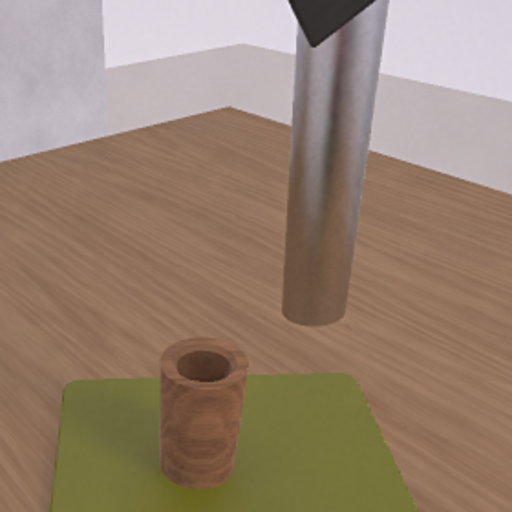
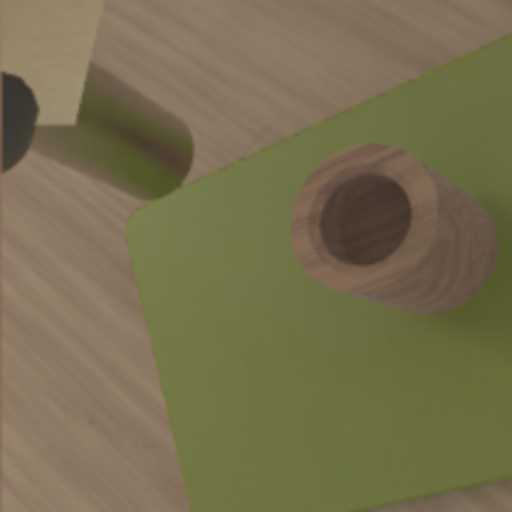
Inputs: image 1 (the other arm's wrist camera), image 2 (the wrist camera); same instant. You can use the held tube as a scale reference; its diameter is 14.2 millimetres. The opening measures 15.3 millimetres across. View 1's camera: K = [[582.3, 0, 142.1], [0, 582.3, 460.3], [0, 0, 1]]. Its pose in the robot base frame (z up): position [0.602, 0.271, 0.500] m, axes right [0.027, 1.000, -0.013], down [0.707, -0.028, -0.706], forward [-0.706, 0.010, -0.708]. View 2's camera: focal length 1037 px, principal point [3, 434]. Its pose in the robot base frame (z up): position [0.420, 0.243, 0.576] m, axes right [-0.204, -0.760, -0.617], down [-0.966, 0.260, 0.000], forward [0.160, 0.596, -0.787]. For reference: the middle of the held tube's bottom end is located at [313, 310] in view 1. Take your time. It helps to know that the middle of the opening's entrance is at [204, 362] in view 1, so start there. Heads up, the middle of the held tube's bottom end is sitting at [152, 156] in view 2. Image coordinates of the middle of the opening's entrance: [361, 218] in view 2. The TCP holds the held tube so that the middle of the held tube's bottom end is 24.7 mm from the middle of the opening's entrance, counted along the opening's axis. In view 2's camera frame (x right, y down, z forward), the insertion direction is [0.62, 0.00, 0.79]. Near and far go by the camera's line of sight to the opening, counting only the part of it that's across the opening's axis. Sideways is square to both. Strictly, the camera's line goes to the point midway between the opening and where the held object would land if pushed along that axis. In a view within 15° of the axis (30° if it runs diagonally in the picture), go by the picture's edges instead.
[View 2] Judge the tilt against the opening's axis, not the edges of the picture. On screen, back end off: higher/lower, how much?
Higher, 3°

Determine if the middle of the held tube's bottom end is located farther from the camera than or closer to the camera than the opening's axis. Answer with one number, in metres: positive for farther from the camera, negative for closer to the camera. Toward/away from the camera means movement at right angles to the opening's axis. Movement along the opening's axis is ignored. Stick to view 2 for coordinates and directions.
0.0264

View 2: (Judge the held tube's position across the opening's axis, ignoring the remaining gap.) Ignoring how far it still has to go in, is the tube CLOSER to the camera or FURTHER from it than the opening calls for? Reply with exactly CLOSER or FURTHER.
FURTHER

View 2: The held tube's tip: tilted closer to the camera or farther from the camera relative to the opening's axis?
farther

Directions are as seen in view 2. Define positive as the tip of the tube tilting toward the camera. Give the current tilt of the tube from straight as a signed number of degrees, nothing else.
-5
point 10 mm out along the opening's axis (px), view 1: [206, 330]
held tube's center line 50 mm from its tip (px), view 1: [338, 45]
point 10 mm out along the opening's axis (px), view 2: [339, 208]
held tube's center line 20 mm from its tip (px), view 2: [96, 125]
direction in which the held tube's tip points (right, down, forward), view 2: [0.53, 0.00, 0.85]
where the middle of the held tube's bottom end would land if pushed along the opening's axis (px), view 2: [221, 185]
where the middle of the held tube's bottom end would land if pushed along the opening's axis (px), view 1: [294, 395]

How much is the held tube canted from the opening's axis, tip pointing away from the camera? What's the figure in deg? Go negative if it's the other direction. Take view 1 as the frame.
0

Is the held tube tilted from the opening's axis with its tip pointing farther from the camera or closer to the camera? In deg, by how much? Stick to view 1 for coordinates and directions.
0 deg

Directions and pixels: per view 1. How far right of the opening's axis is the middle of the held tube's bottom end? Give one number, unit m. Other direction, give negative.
0.0249

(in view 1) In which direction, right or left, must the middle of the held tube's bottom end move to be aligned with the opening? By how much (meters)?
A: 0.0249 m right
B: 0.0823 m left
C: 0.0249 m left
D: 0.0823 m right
C
